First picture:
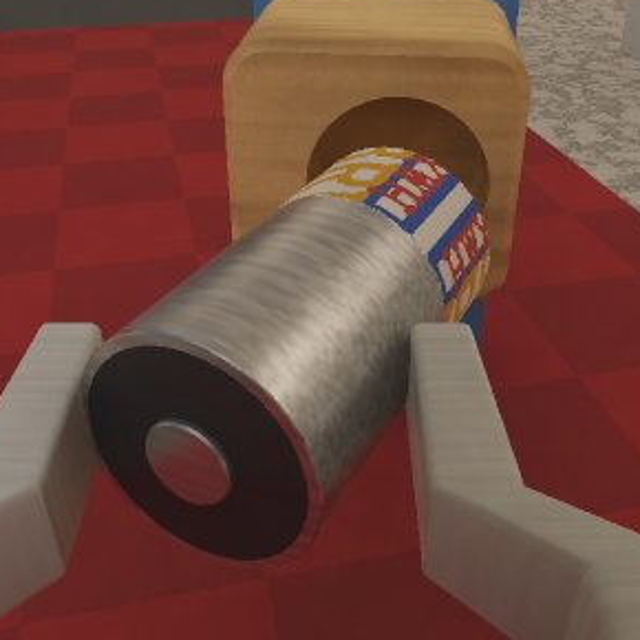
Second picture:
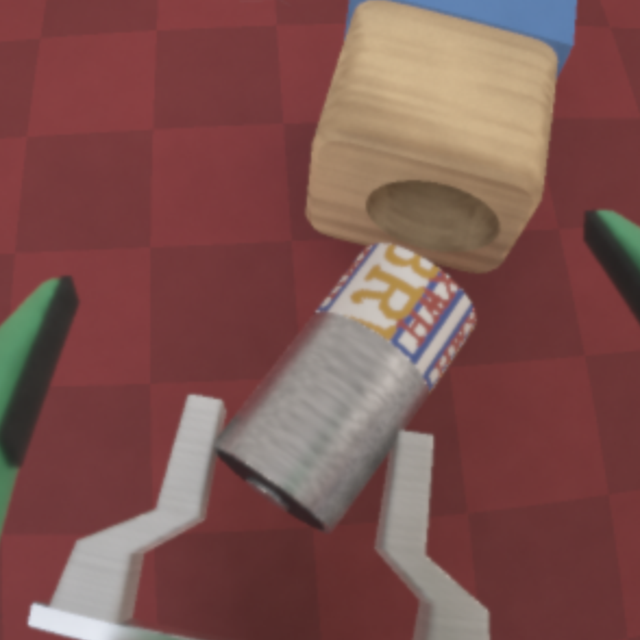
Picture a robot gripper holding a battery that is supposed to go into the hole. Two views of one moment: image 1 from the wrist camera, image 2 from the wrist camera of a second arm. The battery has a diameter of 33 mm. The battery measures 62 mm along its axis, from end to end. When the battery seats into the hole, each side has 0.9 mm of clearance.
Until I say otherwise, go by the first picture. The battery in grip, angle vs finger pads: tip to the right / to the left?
Right

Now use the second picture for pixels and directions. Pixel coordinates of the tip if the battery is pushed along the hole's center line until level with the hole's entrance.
(433, 221)

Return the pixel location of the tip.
(418, 288)

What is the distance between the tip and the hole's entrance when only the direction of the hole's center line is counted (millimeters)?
19.3

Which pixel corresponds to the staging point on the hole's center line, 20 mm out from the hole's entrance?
(417, 288)

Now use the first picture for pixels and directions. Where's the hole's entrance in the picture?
(396, 186)

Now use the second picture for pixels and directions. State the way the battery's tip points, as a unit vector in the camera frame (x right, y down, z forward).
[0.58, -0.72, 0.38]

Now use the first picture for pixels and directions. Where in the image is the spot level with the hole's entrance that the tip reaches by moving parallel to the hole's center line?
(398, 192)

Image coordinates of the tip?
(396, 239)

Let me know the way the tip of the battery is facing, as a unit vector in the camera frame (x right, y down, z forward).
[0.44, -0.45, 0.77]

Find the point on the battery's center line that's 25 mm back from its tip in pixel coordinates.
(331, 308)

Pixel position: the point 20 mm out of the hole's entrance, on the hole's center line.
(393, 233)

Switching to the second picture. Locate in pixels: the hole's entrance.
(432, 218)

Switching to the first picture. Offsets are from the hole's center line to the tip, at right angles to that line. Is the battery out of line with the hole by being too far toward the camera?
No

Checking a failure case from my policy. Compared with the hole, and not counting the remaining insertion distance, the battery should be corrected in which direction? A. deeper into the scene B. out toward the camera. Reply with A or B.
B

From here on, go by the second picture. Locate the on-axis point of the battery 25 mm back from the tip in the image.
(361, 368)
